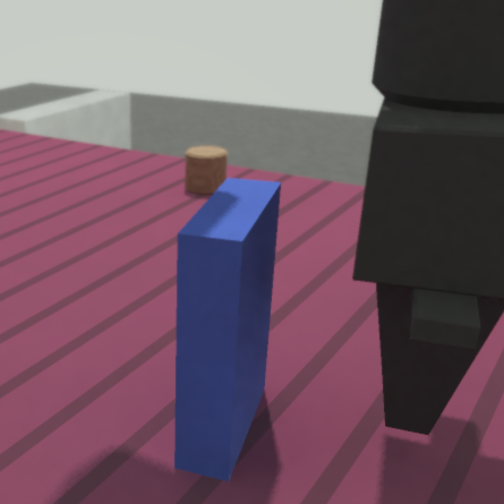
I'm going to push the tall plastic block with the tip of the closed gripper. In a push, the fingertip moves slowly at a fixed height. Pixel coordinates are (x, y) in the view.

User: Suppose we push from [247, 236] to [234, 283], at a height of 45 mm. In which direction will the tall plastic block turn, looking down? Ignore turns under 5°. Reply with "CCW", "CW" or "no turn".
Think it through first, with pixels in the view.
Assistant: In the view, it goes mostly down.
The center of mass is at [228, 324]. Projected to the push's height, it's at [229, 304].
The push's line passes through the center of mass.
Pushing down, through the center of mass, slides it with almost no turn.
Answer: no turn
